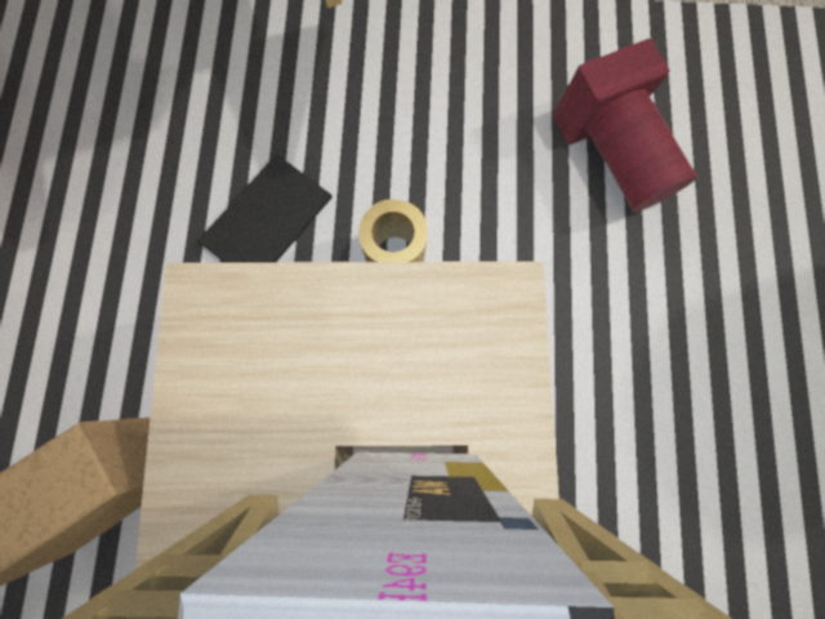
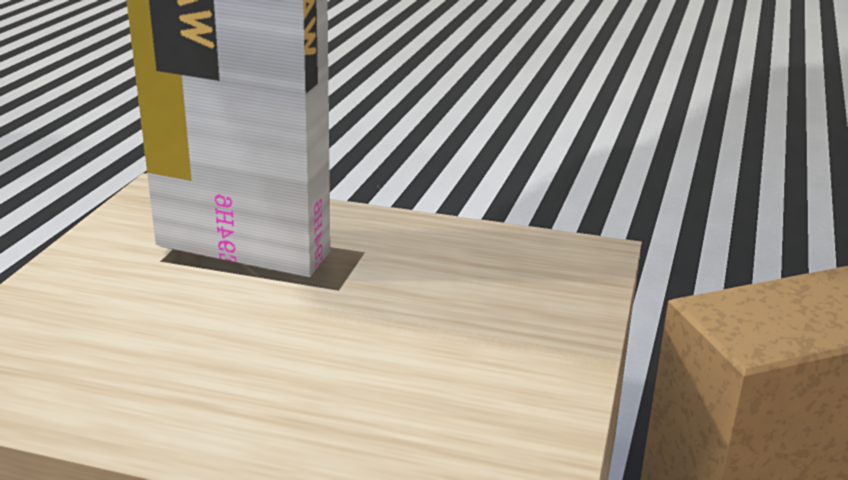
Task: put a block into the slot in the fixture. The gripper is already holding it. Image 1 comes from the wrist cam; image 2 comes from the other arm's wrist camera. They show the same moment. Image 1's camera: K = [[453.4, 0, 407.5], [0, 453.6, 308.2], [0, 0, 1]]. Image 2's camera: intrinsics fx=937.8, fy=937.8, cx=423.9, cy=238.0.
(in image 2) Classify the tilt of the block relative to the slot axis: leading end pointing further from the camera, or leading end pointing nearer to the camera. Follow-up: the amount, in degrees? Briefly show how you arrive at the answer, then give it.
Leading end at [243, 251]
30 mm back along its center line: [230, 59]
If it were straight, that would be at [222, 58]
The difference has a component of 1.4 px nearer to the camera
At about 2.39 px/mm, that's 1.4 / 2.39 = 0.6 mm
Its tail end leans asin(0.6 / 30) = 1° that way, so its leading end points further from the camera
Answer: further, 1°
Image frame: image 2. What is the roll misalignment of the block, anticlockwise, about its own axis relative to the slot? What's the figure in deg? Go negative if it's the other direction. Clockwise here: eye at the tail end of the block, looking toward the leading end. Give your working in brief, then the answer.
Across its leading end, its midline runs from [173, 236] to [316, 266]
Matched to the slot, that would run from [172, 237] to [317, 265]
So it's rolled about 1° clockwise
Answer: -1
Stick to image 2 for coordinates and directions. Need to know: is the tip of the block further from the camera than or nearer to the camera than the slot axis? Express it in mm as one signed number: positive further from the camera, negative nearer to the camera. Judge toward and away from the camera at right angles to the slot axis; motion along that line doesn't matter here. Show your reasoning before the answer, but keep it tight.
Leading end at [243, 251], slot at [263, 257]
Gap along the axis ≈ 0.6 mm
Pushed straight in, it lands at [243, 254]
Its miss has a component of 4.0 px further from the camera
Scale that way ≈ 3.34 px/mm
Offset = 4.0 / 3.34 = 1.2 mm
Answer: 1.2
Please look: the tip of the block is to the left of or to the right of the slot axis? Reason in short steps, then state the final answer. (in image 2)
Leading end at [243, 251], slot at [263, 257]
Gap along the axis ≈ 0.6 mm
Pushed straight in, it lands at [243, 254]
Its miss has a component of 19.2 px to the left
Scale that way ≈ 6.78 px/mm
Offset = 19.2 / 6.78 = 2.8 mm
Answer: left
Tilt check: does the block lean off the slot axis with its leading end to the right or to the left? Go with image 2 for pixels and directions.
left
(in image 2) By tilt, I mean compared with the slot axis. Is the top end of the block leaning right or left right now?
Right
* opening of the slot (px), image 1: [401, 473]
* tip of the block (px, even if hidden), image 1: [416, 472]
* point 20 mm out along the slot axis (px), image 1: [400, 492]
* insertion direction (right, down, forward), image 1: [0.00, 0.19, 0.98]
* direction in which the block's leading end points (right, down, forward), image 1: [0.04, 0.19, 0.98]
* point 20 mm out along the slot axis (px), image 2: [251, 133]
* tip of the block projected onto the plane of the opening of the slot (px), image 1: [416, 471]
